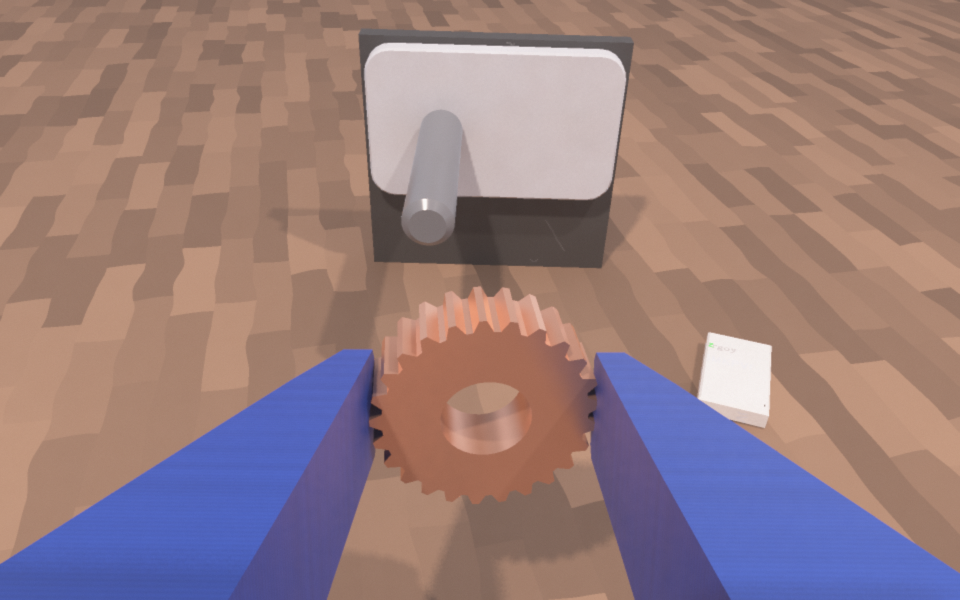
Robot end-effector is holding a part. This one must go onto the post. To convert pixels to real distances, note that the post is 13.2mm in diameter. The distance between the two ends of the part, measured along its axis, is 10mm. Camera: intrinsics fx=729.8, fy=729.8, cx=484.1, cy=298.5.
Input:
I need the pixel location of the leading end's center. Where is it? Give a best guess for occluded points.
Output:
(480,380)
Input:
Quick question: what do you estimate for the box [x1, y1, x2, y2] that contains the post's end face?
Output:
[408, 209, 446, 242]
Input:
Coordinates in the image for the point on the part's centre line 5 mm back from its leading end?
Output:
(483,400)
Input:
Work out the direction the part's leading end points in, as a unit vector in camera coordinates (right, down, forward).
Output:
[-0.10, -0.50, 0.86]
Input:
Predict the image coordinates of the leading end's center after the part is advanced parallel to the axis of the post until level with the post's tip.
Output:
(484,187)
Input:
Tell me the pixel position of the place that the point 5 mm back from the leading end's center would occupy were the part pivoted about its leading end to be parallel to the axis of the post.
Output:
(479,402)
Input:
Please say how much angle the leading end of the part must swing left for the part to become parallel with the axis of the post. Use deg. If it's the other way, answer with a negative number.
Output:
-5
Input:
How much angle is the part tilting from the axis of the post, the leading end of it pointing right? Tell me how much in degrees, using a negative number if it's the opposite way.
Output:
-5
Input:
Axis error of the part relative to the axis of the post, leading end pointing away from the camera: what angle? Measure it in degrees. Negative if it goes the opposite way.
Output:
6
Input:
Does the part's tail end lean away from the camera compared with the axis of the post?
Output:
no
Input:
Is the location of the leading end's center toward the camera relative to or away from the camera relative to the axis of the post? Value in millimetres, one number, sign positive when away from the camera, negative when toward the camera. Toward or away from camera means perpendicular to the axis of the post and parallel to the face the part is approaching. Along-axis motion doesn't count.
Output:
-12.1
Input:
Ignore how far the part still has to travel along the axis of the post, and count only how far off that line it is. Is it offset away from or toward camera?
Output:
Toward
